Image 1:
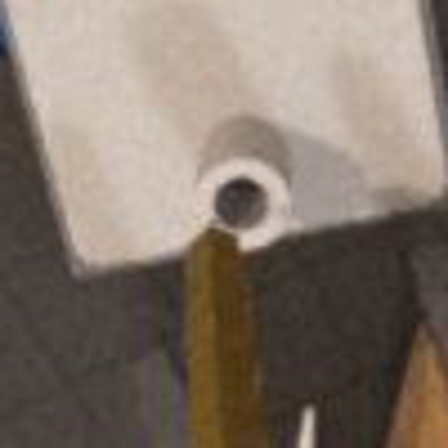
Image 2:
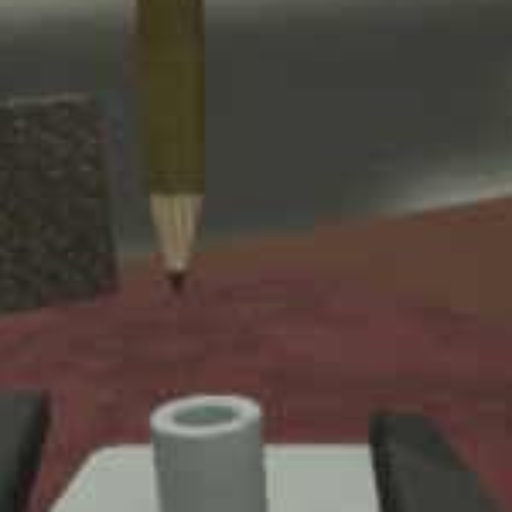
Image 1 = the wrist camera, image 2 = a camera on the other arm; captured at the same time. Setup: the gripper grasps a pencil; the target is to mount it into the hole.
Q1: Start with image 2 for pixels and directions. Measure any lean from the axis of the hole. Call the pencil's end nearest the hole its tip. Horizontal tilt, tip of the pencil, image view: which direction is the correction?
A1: Right
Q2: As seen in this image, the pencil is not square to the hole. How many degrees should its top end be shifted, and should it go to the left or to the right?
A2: 4 degrees, to the left
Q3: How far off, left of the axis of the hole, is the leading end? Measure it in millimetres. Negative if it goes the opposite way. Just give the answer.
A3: 3.0
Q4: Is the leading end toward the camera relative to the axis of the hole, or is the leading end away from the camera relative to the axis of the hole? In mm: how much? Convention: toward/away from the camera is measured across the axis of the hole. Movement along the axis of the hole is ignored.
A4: 5.5 mm away
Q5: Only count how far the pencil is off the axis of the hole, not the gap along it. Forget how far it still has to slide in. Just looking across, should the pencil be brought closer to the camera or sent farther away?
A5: closer
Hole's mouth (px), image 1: [241, 205]
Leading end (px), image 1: [212, 222]
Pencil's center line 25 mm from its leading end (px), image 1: [216, 270]
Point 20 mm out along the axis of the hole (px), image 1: [239, 240]
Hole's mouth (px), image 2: [205, 413]
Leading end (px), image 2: [177, 293]
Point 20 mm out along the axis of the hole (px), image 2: [195, 302]
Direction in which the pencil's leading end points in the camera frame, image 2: [0.01, 0.93, 0.36]
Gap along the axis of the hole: 20.4 mm
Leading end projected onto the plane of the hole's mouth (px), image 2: [187, 404]
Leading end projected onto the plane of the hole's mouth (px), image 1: [216, 187]
